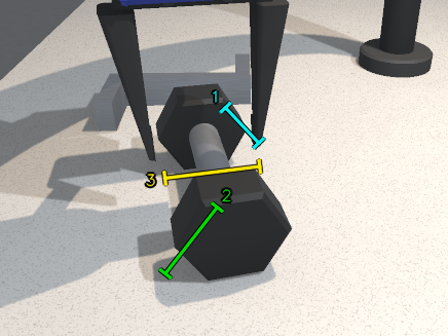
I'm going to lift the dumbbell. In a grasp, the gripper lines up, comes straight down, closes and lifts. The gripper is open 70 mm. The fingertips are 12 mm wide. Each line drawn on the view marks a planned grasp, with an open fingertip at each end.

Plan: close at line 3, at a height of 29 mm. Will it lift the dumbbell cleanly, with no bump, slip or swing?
Yes.
